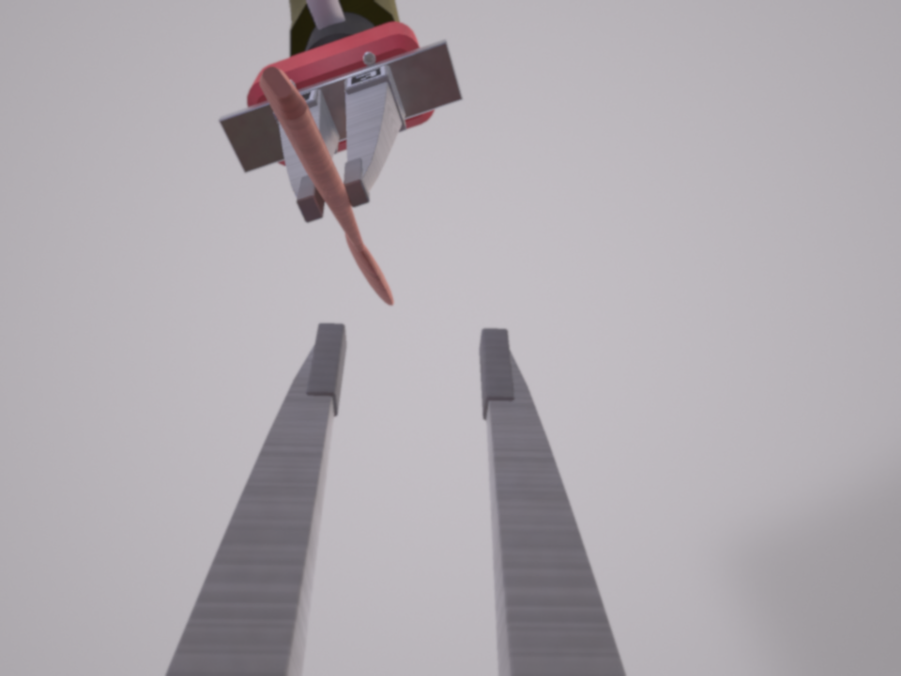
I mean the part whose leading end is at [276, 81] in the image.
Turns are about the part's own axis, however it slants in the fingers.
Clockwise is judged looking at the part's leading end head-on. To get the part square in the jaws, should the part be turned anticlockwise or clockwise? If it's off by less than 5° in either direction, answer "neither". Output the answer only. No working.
Clockwise
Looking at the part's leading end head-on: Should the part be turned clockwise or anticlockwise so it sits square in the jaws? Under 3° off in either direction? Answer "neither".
Clockwise
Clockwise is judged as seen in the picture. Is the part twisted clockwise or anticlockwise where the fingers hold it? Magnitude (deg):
Anticlockwise, 19°
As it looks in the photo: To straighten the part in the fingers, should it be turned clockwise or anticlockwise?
Clockwise
